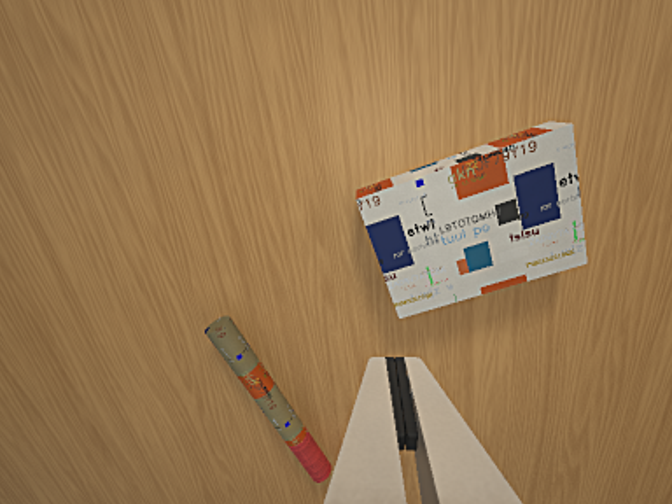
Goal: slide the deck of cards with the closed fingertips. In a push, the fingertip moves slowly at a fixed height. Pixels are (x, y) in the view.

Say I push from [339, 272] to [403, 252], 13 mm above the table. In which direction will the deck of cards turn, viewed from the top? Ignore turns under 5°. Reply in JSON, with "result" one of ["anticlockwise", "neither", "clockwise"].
{"result": "neither"}
